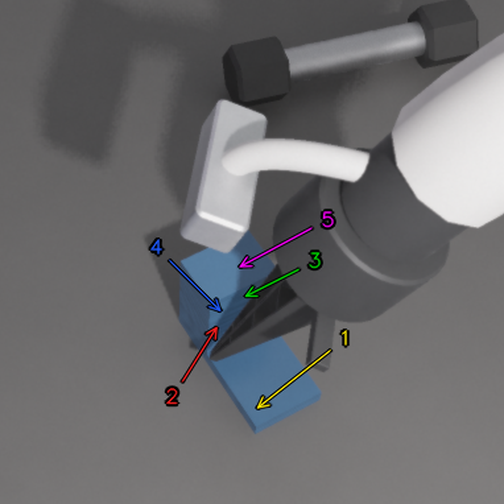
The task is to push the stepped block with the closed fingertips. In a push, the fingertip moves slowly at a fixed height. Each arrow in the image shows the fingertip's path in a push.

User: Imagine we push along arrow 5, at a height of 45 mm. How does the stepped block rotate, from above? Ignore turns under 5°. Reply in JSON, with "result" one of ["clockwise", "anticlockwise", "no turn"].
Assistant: {"result": "anticlockwise"}
